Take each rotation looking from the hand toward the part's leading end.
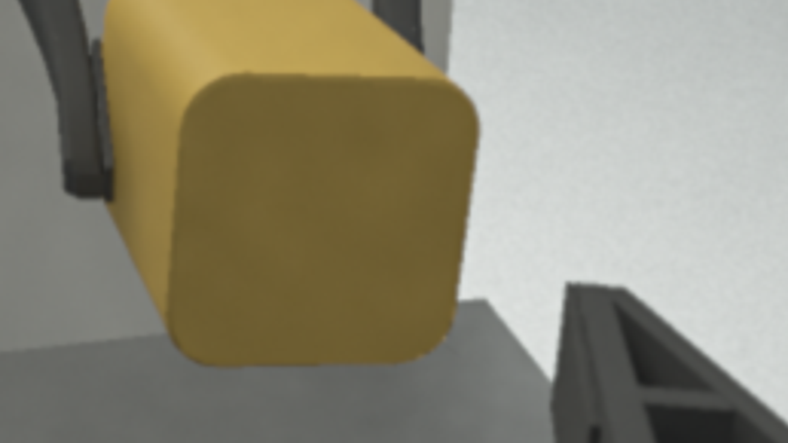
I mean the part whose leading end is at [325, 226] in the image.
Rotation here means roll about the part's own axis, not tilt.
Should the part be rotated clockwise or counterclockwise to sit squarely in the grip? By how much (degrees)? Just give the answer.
Clockwise, 5°

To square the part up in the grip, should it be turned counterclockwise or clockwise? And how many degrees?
Clockwise, 5°
